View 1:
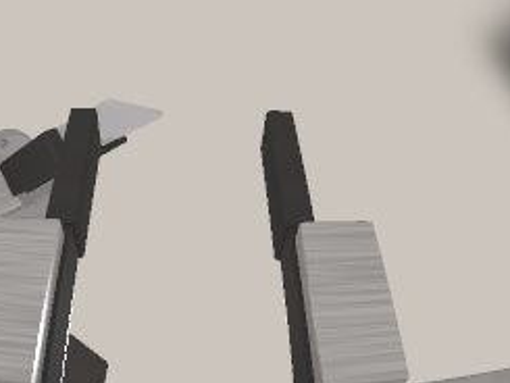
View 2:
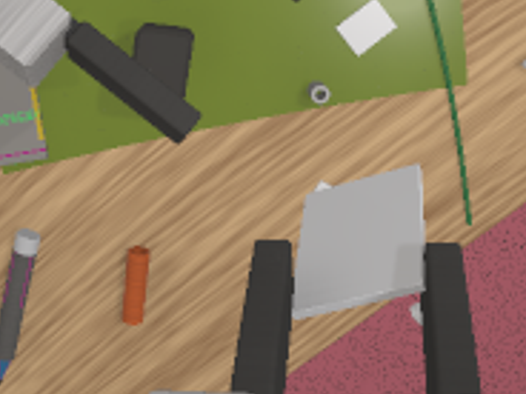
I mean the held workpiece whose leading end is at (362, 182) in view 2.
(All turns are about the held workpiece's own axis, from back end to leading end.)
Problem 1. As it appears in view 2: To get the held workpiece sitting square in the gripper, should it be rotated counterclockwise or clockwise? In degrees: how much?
Clockwise, 22°
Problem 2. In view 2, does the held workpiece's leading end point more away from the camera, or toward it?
Away
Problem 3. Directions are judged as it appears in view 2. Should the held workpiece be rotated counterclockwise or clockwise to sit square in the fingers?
Clockwise
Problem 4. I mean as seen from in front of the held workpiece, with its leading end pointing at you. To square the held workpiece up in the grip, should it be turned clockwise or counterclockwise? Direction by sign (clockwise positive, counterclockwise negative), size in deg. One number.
-22
